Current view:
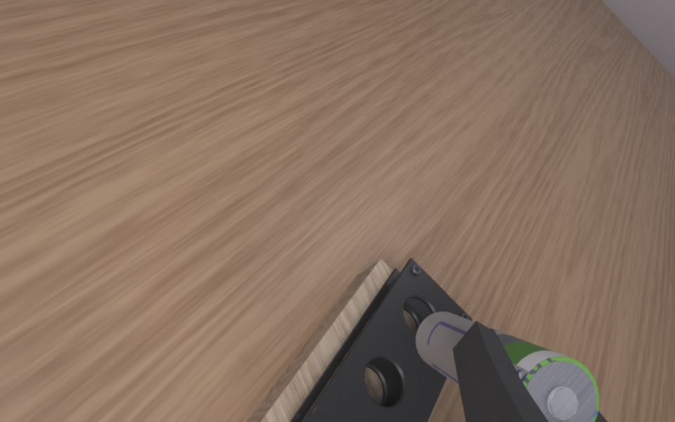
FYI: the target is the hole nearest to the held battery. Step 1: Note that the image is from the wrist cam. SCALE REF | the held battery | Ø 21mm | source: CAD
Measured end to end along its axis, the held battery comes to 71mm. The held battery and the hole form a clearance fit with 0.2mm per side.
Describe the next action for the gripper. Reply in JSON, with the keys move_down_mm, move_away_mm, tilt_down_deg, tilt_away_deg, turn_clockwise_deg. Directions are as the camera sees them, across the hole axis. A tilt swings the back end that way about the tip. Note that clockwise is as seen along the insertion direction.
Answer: {"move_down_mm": 6.7, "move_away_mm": 5.7, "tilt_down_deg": -20, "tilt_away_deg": 29, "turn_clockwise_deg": 0}
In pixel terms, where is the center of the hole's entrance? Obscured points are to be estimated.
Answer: x=385, y=381
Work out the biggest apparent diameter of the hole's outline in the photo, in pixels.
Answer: 50
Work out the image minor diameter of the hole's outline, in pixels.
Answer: 37
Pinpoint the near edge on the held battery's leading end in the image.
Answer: x=415, y=344
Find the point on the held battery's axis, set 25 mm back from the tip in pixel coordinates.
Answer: x=472, y=355
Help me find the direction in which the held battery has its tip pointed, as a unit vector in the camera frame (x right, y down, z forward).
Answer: [-0.18, 0.06, 0.98]
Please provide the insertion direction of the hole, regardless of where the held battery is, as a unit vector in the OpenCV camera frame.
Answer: [-0.51, 0.48, 0.72]
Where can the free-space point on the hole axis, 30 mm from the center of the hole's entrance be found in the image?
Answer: x=427, y=364
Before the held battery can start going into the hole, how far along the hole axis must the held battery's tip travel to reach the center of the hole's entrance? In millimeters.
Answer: 49 mm
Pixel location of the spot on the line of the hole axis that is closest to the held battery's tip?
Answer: x=459, y=352
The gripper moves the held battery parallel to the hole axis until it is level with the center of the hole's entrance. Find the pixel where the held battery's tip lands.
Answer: x=370, y=370
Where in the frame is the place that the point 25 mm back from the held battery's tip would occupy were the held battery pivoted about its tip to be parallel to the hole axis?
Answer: x=490, y=318
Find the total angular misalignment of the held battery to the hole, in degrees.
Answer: 35
